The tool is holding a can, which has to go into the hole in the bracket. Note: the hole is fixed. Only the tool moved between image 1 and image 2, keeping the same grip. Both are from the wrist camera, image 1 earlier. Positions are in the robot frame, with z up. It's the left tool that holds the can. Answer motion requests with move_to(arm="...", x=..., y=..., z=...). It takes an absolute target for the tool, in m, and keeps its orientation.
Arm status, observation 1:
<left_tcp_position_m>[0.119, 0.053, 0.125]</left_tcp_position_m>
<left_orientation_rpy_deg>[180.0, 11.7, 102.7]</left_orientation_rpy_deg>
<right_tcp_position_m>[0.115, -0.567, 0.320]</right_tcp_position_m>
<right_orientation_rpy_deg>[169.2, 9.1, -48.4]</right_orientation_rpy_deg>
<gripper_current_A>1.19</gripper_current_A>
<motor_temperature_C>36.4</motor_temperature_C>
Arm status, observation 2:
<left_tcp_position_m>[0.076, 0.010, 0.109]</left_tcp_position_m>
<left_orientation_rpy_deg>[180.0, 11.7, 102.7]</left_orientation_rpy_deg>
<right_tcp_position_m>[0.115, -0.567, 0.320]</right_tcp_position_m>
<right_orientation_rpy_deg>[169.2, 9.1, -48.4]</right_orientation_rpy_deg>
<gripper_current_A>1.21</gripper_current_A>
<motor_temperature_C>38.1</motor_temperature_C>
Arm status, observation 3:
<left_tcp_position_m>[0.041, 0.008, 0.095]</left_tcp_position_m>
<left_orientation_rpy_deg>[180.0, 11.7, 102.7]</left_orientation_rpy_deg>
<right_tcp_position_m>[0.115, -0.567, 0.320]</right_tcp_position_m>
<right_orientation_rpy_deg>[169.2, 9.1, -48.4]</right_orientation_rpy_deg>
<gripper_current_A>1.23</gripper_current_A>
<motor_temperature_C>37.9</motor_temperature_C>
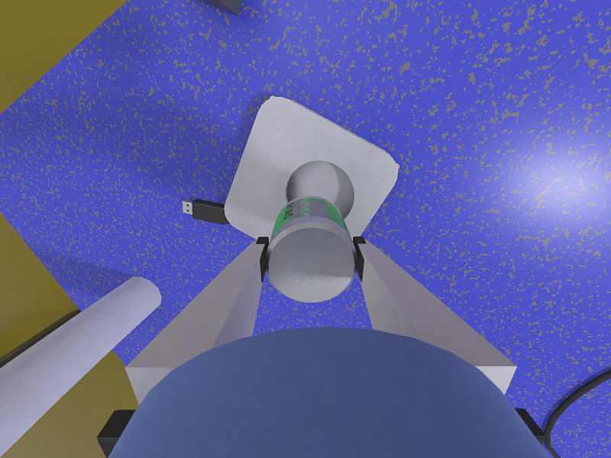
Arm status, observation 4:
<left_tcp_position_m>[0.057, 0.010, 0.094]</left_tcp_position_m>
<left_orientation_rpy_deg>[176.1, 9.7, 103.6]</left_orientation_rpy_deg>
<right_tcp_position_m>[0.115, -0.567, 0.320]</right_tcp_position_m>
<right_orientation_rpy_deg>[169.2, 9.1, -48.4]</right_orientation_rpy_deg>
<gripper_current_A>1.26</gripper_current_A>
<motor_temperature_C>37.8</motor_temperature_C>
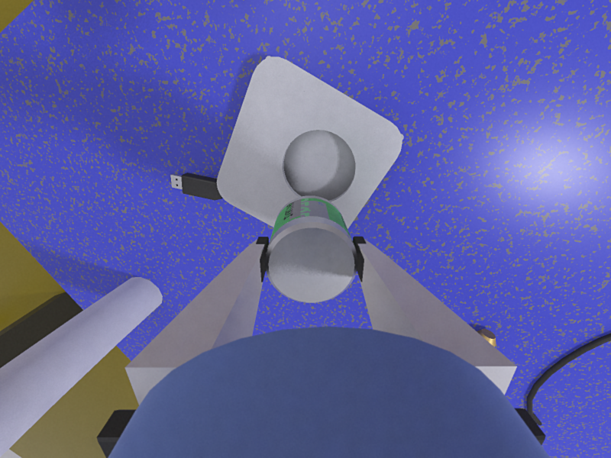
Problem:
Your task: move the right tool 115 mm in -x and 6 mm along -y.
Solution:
move_to(arm="right", x=0.000, y=-0.573, z=0.320)
